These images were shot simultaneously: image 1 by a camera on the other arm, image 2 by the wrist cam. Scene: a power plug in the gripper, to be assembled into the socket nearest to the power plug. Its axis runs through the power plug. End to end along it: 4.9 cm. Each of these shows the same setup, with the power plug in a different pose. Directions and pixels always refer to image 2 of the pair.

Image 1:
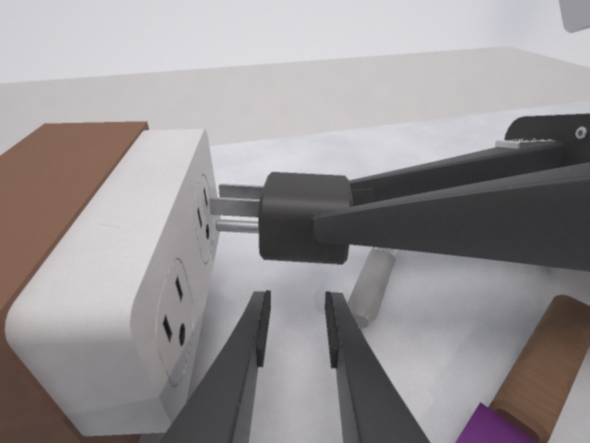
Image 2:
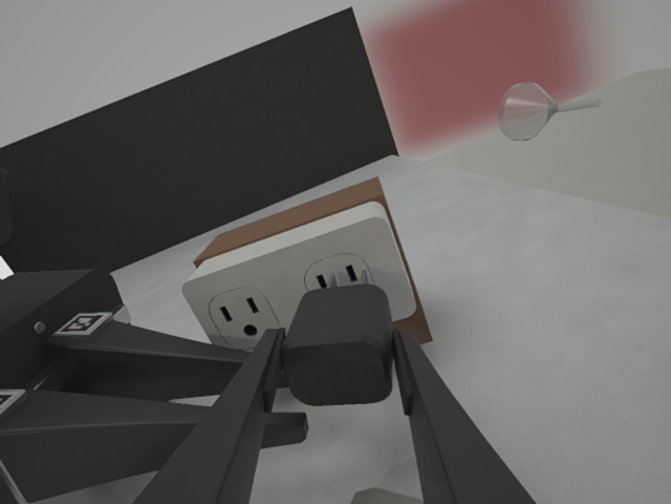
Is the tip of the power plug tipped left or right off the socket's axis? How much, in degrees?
Right, 5°
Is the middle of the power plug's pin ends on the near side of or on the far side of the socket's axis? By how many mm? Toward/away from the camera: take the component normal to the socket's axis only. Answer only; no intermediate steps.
Near side, 1.8 mm
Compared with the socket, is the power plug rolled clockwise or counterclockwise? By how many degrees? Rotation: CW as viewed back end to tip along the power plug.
Clockwise, 9°
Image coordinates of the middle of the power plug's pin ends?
[352, 289]
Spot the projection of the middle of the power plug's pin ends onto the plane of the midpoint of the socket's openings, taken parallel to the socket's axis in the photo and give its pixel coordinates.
[352, 285]
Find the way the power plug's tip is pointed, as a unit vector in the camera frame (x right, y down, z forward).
[0.14, -0.44, 0.89]

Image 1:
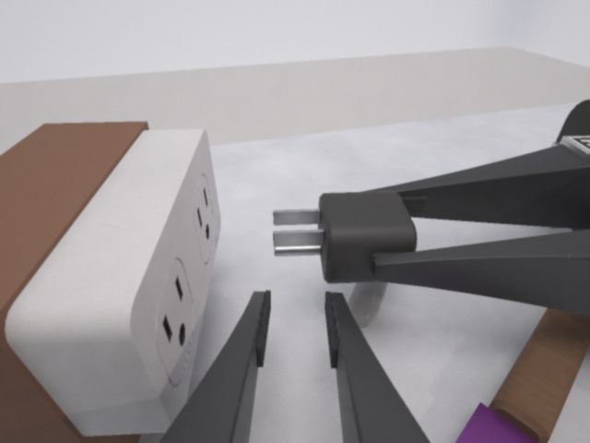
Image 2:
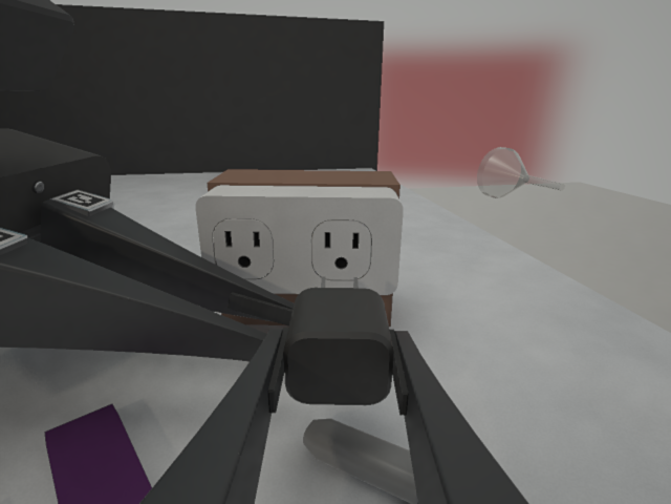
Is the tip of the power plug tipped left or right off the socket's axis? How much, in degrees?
0°
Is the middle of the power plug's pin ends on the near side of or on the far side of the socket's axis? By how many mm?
Far side, 9.7 mm
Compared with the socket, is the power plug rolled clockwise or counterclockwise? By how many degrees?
0°
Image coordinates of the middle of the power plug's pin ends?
[339, 295]
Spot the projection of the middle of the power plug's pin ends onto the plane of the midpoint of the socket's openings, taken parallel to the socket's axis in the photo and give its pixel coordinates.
[339, 270]
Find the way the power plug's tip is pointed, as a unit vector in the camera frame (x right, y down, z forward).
[0.02, -0.36, 0.93]

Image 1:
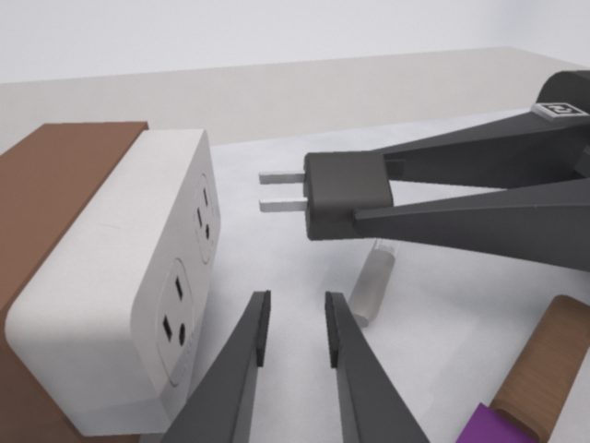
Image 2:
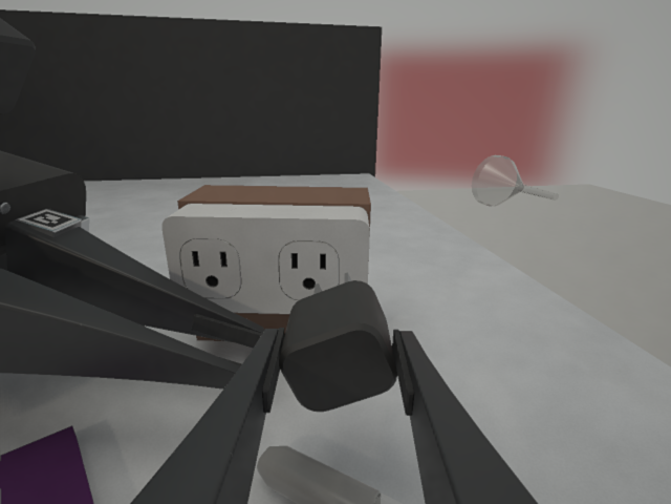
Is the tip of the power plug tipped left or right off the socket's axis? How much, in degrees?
Left, 1°
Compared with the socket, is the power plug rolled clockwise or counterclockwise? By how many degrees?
Counterclockwise, 23°
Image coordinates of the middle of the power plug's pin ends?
[339, 295]
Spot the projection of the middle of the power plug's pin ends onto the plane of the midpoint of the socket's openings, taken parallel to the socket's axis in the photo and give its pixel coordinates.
[340, 275]
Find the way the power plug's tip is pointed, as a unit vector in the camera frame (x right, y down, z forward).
[0.02, -0.36, 0.93]

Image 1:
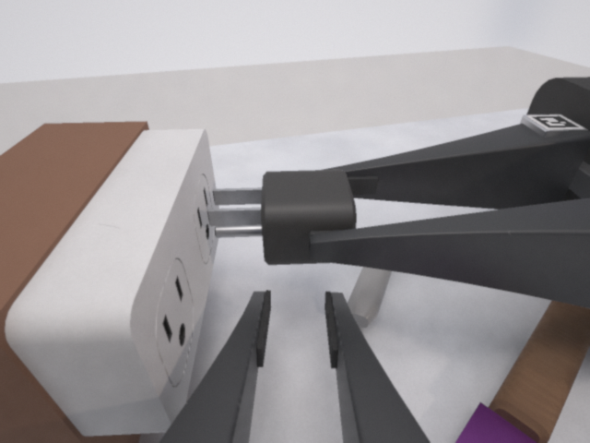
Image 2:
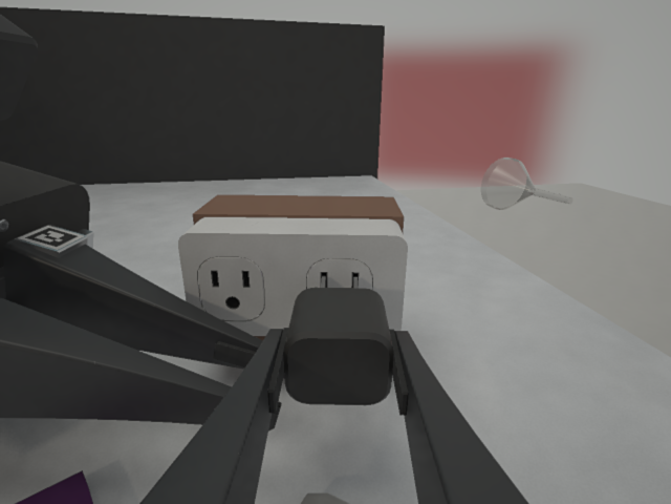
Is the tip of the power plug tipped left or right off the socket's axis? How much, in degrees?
0°
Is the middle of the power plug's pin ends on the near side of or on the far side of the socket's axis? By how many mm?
0.0 mm
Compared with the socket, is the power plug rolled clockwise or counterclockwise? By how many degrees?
0°
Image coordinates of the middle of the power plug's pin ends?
[339, 295]
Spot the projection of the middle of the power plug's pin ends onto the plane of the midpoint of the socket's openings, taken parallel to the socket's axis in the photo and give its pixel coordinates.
[339, 291]
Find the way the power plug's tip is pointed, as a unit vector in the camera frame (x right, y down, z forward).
[0.02, -0.36, 0.93]
